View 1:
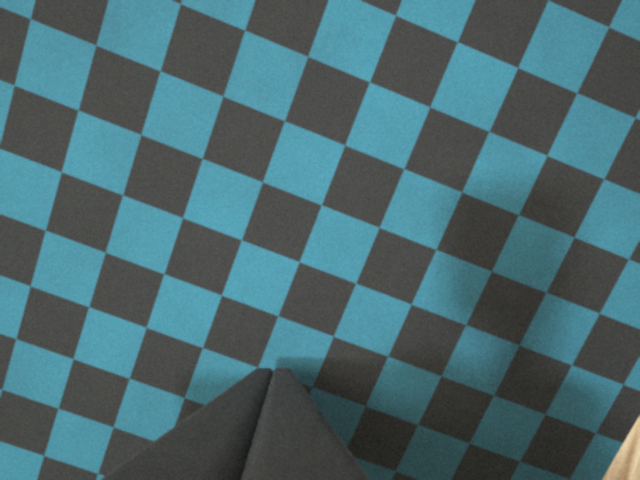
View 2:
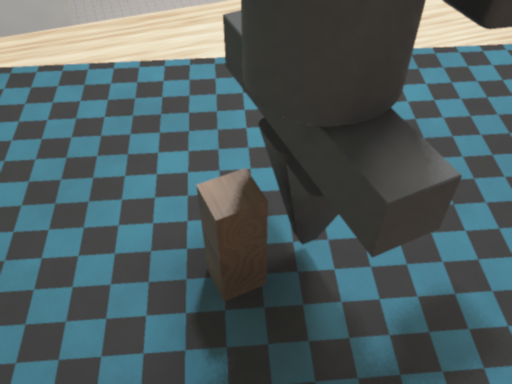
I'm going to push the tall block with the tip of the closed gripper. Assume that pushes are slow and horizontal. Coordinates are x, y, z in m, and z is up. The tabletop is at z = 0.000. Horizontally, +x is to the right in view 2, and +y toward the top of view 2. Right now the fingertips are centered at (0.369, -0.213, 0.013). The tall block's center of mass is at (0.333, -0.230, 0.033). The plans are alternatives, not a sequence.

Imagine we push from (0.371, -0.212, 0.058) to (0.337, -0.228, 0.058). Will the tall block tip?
Yes.

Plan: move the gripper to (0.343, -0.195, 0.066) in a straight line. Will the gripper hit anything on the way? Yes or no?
No
